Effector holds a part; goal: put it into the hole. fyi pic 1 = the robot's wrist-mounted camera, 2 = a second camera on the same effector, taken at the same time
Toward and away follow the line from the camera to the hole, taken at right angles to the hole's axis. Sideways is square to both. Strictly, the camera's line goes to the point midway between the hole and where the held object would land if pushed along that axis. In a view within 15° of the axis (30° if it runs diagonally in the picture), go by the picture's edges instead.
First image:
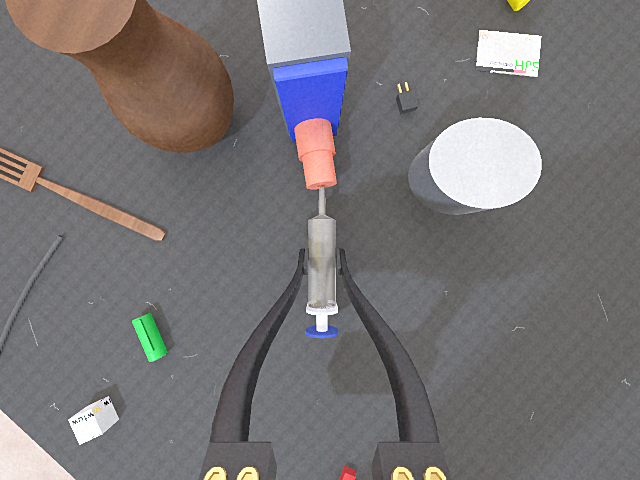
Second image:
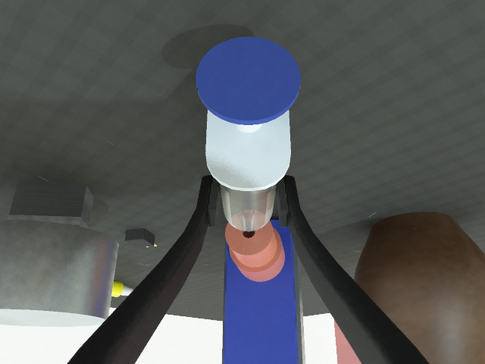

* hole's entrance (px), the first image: (321, 185)
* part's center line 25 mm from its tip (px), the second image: (248, 202)
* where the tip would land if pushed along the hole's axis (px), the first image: (321, 186)
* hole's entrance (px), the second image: (248, 231)
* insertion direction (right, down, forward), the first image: [-0.15, -0.99, 0.01]
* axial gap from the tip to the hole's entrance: 1.1 mm
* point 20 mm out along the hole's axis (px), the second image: (239, 212)
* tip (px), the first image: (322, 187)
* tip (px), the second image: (248, 227)
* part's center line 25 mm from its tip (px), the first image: (322, 227)
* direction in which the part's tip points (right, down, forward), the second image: [0.00, 0.42, 0.91]
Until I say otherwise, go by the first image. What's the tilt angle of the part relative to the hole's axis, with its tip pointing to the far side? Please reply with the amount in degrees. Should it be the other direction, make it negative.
+1
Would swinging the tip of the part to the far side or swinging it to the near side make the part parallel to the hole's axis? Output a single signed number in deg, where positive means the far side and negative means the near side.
-1
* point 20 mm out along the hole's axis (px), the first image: (326, 217)
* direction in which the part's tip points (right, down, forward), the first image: [0.00, -1.00, 0.02]
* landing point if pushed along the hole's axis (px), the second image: (248, 228)
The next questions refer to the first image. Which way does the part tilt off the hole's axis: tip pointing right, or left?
right
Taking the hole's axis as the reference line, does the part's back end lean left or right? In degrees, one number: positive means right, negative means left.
-9
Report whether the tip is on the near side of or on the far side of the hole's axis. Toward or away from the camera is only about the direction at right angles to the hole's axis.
far side
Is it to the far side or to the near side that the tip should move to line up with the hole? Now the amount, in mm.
1.5 mm to the near side
